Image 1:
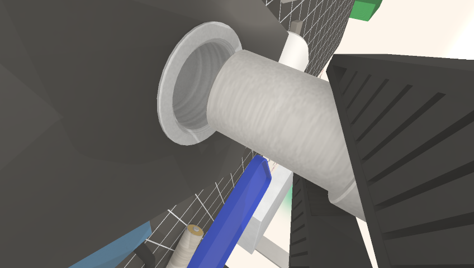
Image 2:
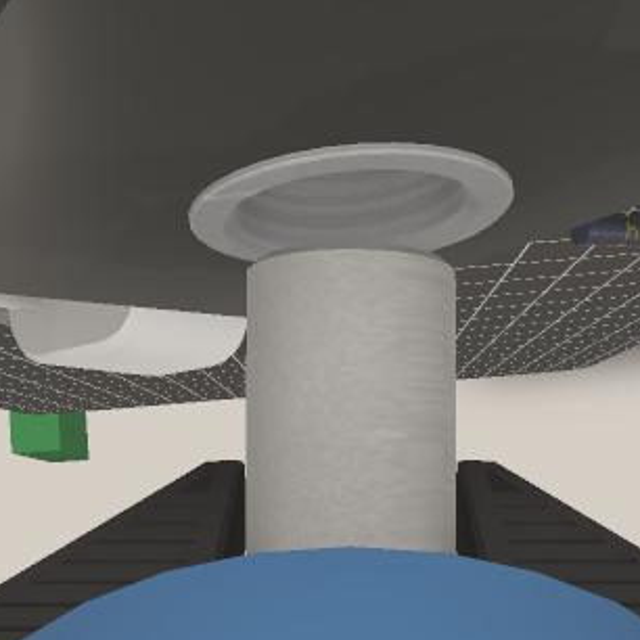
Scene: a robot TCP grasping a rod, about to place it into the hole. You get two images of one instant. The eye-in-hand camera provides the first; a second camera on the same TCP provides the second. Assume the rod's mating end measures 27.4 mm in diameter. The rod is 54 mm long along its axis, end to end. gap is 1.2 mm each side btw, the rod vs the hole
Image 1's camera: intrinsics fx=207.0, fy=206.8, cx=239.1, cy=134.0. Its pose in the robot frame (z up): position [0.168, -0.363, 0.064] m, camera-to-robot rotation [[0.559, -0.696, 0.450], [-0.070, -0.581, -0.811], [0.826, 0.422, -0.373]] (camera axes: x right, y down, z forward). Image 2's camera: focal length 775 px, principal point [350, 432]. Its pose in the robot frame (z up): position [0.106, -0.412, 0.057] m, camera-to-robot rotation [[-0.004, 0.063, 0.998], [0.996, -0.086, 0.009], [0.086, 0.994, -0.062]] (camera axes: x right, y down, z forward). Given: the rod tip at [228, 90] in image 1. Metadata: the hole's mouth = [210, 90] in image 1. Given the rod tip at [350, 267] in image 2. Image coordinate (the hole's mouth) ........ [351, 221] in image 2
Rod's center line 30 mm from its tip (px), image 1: [314, 130]
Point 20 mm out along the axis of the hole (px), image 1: [262, 113]
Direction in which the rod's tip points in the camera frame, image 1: [-0.85, -0.45, 0.29]
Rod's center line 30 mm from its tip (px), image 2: [350, 494]
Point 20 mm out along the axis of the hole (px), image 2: [365, 376]
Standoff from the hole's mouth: 5 mm
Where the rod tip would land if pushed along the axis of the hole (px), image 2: [347, 230]
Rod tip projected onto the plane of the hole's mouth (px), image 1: [217, 85]
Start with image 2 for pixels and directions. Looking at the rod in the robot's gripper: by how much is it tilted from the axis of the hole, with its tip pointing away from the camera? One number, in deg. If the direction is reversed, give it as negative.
-2
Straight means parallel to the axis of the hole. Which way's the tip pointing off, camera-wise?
Toward the camera.
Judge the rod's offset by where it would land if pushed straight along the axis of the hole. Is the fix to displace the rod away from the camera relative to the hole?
No
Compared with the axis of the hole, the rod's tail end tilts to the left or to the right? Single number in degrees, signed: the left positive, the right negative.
5
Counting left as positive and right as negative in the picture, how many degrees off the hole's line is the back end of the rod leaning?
5°
